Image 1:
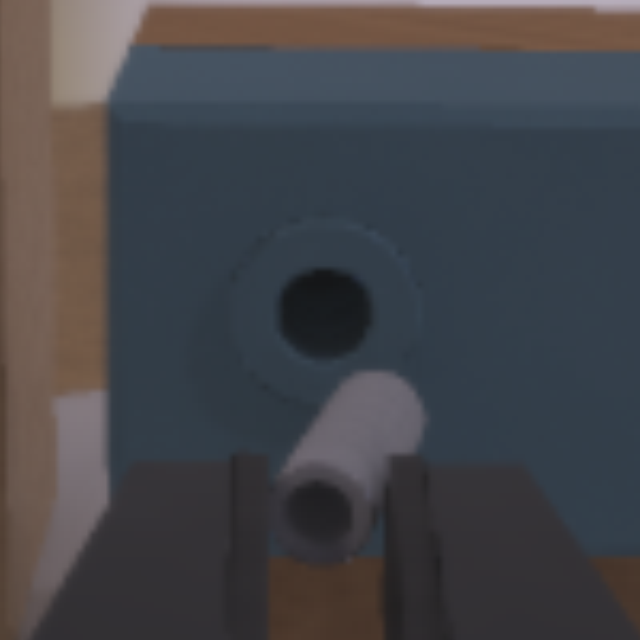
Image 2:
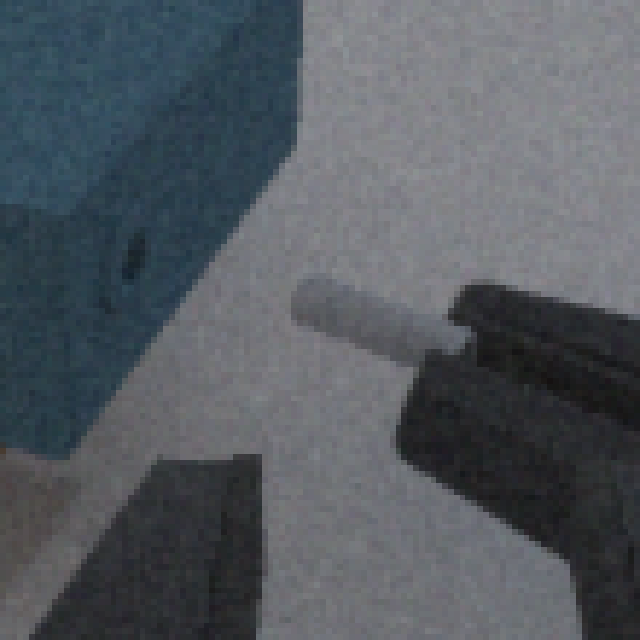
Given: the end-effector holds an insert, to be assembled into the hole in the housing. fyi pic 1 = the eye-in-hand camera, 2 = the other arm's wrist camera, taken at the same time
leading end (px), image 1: [376, 418]
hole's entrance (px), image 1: [324, 316]
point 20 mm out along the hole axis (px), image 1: [332, 391]
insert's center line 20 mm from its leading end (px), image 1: [319, 513]
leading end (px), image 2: [304, 297]
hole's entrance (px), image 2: [137, 258]
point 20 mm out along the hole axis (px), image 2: [303, 298]
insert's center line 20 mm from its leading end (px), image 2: [463, 357]
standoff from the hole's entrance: 19.3 mm
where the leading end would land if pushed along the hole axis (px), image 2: [147, 259]
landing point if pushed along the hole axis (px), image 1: [363, 343]

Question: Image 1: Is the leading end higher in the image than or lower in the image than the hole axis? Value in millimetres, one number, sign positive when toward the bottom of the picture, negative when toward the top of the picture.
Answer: 1.9

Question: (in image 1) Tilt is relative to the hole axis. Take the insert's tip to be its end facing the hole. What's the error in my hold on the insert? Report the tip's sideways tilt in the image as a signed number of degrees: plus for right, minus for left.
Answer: 12°

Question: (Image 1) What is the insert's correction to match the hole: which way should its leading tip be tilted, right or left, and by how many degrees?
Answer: Left, 12 degrees
